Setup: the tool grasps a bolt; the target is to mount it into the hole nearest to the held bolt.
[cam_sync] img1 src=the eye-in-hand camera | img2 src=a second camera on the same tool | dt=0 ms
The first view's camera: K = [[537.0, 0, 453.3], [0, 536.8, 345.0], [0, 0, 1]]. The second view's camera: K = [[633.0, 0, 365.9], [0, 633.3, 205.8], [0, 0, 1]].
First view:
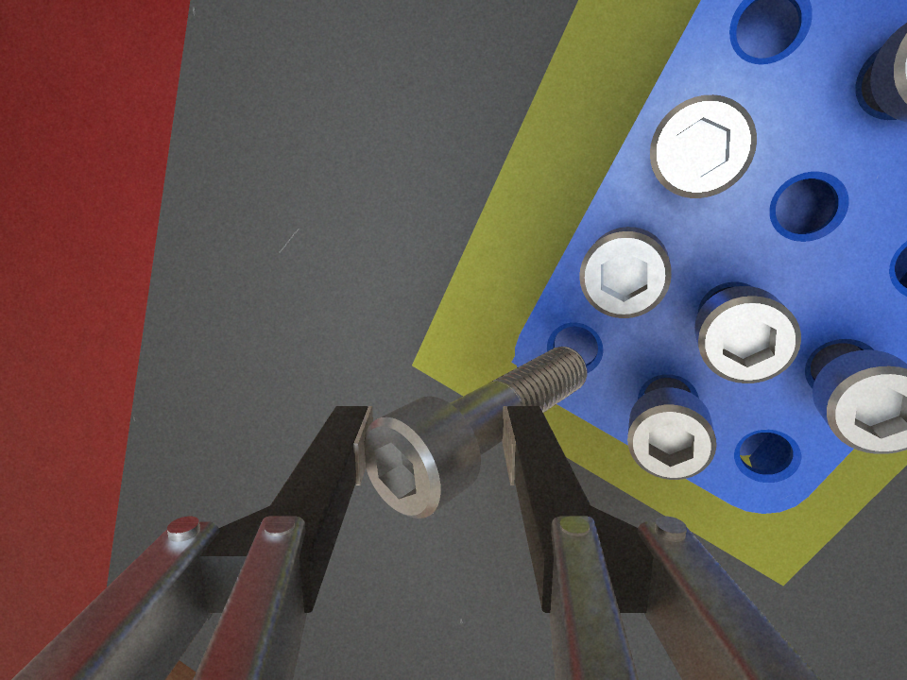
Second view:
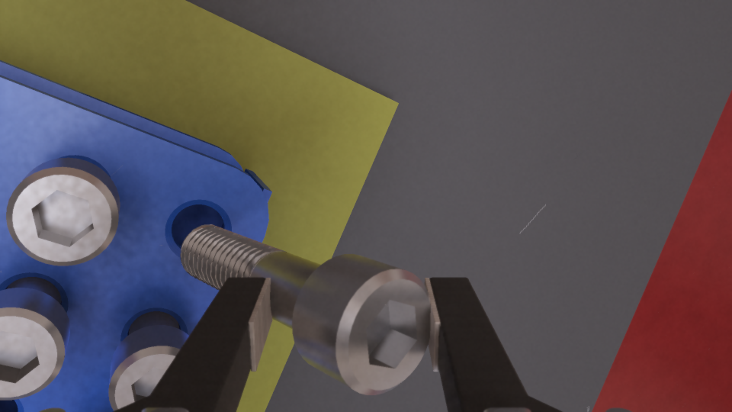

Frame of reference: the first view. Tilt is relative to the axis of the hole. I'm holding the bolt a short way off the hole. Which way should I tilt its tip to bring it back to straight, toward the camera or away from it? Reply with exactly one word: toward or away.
away
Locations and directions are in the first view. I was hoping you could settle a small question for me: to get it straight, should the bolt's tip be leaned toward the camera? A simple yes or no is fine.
No
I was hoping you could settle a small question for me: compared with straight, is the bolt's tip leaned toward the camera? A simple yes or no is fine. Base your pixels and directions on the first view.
Yes
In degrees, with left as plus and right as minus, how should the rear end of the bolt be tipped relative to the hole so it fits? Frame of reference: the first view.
-19°
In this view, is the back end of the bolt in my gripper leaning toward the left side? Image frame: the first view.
Yes
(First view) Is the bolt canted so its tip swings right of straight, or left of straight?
Right
